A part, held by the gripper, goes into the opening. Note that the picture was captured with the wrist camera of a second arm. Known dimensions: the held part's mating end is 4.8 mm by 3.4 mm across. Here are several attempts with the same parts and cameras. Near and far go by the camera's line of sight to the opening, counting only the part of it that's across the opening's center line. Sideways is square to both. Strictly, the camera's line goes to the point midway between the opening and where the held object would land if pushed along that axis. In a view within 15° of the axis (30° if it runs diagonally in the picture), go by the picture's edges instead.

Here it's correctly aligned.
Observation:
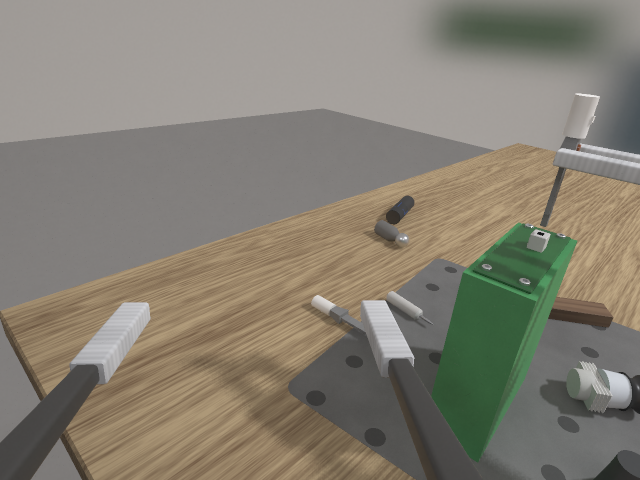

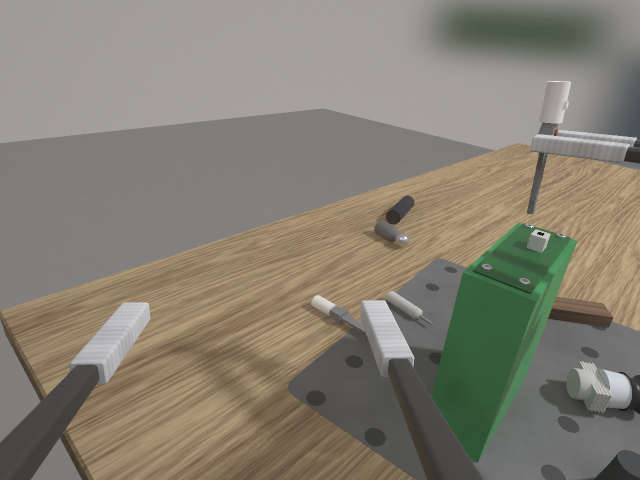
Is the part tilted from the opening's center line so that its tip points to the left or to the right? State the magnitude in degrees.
5 degrees right
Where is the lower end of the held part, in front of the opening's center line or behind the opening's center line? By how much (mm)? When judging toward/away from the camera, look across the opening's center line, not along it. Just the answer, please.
1.5 mm behind
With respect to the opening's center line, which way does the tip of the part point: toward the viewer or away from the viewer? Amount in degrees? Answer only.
2 degrees toward

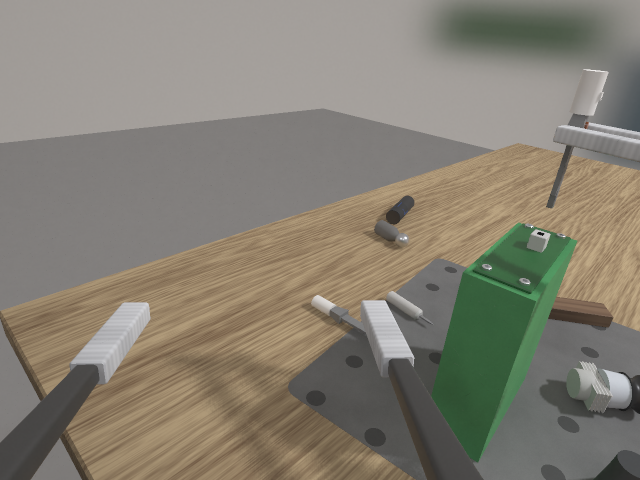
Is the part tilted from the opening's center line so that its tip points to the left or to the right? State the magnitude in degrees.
0 degrees
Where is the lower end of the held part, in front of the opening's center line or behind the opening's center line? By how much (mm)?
0.0 mm
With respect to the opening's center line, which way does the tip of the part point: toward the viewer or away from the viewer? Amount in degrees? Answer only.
0 degrees

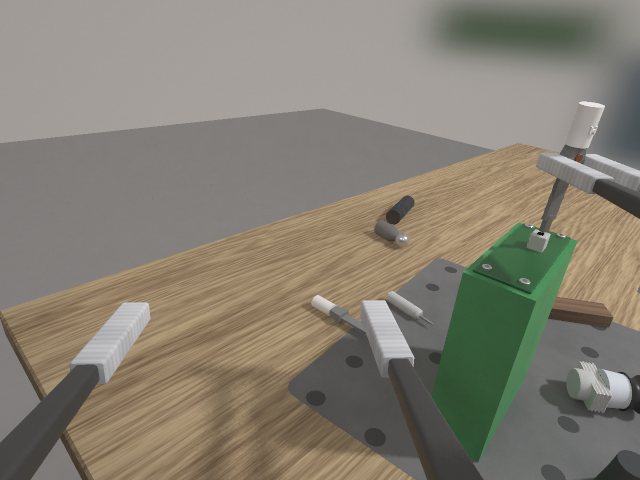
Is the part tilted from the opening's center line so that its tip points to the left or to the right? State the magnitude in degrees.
2 degrees left
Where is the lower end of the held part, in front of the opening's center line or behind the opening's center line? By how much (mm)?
1.2 mm in front
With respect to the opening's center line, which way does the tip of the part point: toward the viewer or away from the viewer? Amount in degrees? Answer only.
5 degrees away

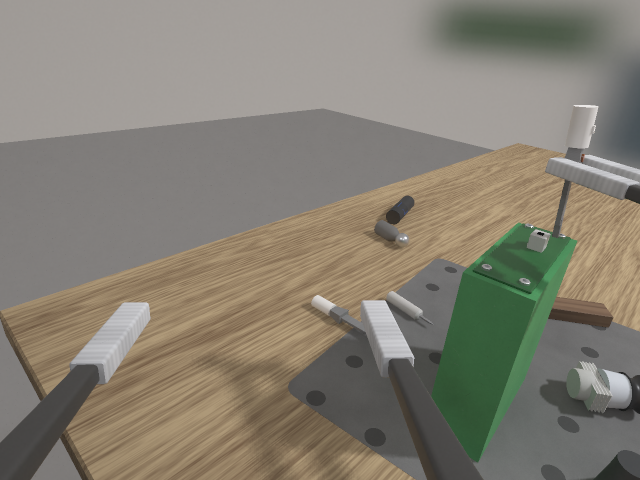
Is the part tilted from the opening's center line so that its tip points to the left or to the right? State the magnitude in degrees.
5 degrees right
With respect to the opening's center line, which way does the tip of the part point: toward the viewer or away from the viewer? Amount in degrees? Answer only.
1 degree toward

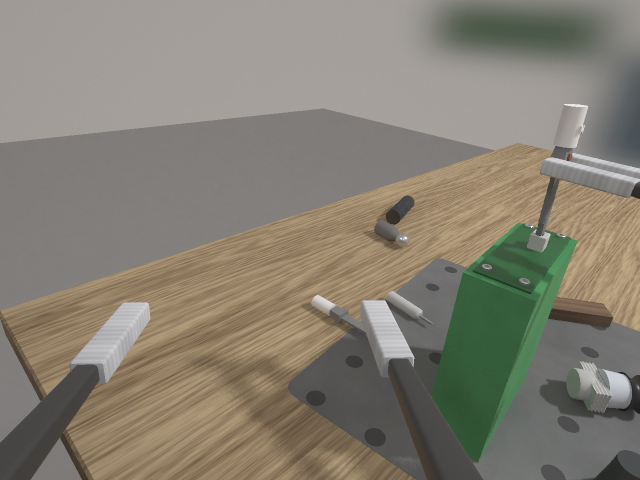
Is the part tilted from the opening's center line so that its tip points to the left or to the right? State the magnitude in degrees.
2 degrees right
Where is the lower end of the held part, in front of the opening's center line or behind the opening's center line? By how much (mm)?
2.1 mm in front
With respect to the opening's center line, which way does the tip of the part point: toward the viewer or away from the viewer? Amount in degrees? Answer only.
0 degrees

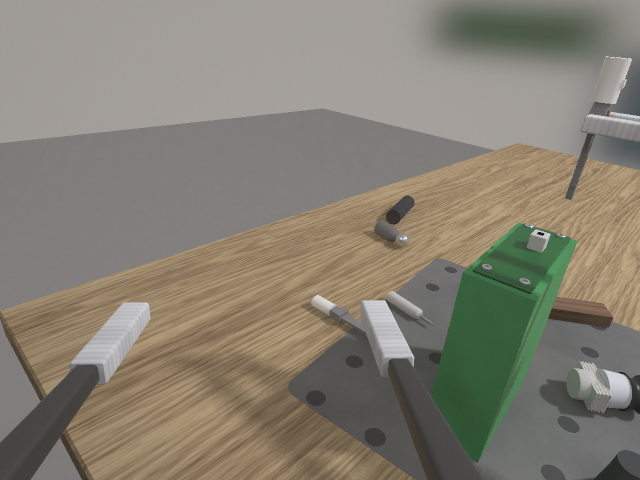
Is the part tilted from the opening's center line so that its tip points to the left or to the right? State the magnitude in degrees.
0 degrees
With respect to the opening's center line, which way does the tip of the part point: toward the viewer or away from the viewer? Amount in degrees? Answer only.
0 degrees

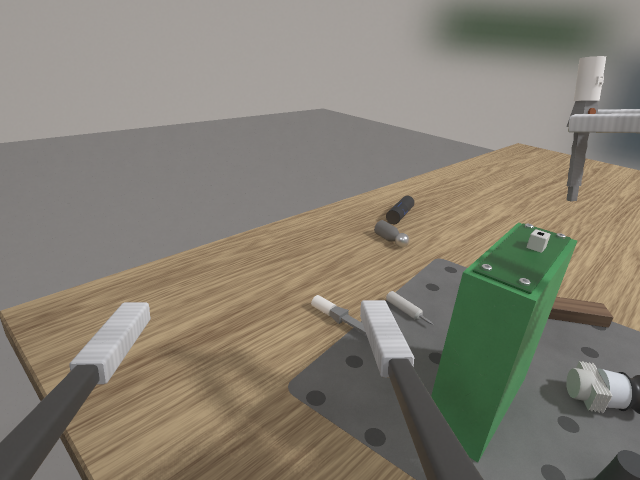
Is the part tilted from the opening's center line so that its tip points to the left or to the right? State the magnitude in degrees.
10 degrees right
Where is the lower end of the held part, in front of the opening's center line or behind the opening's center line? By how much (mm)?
2.5 mm in front
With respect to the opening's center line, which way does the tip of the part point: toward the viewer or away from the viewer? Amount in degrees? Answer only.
7 degrees toward
